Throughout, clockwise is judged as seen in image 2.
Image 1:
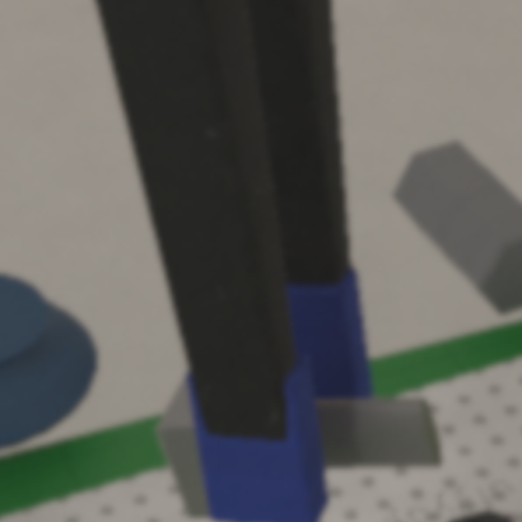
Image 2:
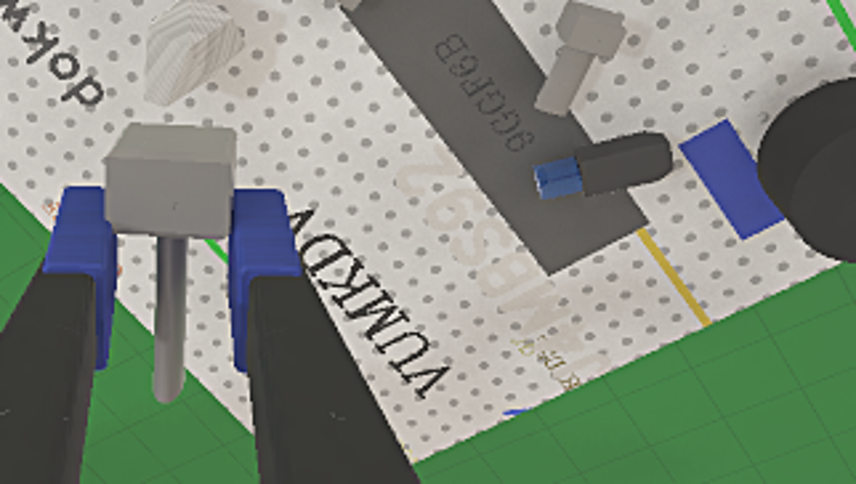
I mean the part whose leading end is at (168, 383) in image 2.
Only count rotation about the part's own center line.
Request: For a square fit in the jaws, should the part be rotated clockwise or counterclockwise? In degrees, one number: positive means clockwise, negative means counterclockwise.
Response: -6
